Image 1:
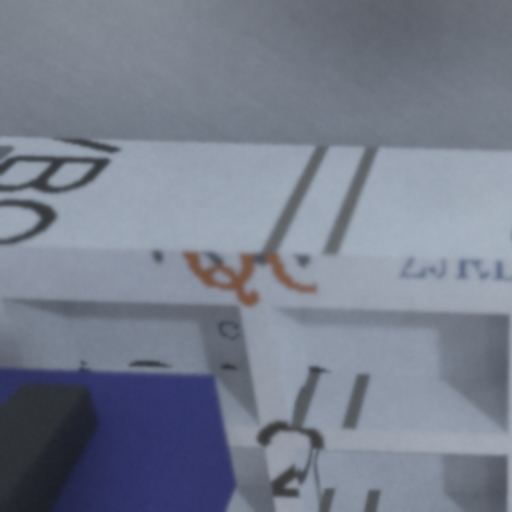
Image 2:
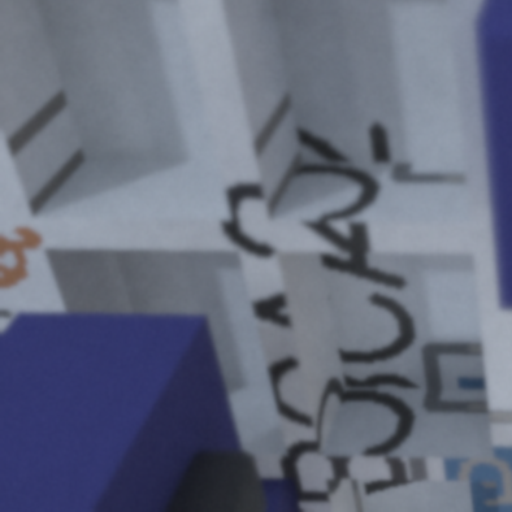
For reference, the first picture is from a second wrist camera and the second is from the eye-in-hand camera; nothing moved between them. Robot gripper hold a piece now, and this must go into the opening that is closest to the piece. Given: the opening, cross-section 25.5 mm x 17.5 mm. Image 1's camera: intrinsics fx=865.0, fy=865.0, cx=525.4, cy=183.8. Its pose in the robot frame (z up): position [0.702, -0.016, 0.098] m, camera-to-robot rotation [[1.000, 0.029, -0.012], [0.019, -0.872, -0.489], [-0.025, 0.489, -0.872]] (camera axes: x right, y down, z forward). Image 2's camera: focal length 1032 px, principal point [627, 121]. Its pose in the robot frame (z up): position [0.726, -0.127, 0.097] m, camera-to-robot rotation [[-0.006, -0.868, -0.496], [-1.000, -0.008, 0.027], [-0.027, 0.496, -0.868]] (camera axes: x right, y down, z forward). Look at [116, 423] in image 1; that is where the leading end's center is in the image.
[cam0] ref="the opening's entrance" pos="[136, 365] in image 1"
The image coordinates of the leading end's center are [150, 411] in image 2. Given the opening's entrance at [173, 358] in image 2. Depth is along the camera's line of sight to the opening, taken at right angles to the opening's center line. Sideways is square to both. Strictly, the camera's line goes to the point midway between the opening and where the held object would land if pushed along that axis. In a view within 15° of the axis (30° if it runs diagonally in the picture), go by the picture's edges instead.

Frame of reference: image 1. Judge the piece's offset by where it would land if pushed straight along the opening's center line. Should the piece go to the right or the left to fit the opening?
It should go to the left.
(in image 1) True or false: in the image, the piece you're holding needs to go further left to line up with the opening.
True
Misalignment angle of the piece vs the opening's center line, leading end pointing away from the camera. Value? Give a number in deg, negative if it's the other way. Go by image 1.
0
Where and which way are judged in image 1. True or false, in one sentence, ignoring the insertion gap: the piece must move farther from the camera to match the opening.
False, it must not move farther from the camera.
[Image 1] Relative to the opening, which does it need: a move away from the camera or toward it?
toward
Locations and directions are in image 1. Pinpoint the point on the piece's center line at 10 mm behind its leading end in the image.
[69, 500]
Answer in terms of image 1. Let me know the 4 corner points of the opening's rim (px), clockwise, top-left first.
[1, 297], [239, 305], [260, 426], [42, 419]
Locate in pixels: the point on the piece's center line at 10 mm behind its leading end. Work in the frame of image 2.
[95, 504]
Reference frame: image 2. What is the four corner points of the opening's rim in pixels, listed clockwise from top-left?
[43, 248], [238, 250], [287, 455], [115, 452]
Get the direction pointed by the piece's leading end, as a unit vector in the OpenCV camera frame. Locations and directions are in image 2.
[0.03, -0.50, 0.87]
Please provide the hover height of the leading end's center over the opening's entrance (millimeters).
8 mm
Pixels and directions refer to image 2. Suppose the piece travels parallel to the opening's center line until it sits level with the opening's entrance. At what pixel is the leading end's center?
[184, 352]
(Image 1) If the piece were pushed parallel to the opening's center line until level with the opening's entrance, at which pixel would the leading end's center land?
[145, 373]
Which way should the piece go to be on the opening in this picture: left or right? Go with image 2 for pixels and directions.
left
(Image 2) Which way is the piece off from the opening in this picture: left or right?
right
